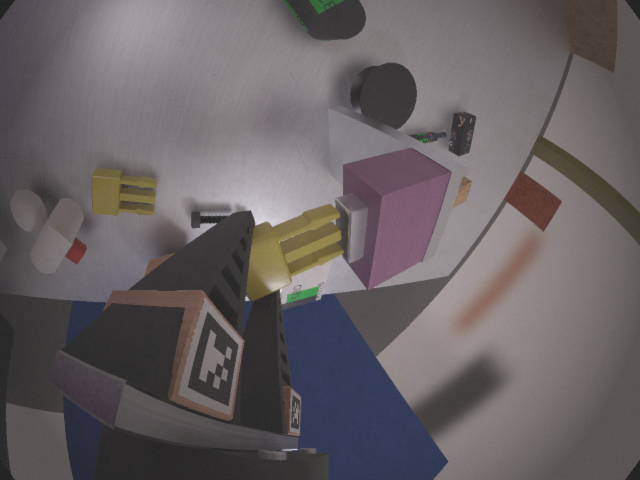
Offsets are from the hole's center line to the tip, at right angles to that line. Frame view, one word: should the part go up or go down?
down
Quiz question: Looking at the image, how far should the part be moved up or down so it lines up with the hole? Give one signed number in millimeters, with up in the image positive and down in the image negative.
-2.0 mm
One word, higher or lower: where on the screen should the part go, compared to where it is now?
lower
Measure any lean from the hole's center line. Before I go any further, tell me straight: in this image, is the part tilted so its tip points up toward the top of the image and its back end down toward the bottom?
Yes
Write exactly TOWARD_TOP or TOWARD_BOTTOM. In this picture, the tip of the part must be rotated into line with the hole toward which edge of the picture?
TOWARD_BOTTOM
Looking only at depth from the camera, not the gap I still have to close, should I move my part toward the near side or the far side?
Toward the near side.
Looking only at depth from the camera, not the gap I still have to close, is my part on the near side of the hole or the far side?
It's on the far side.
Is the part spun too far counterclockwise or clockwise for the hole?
Counterclockwise
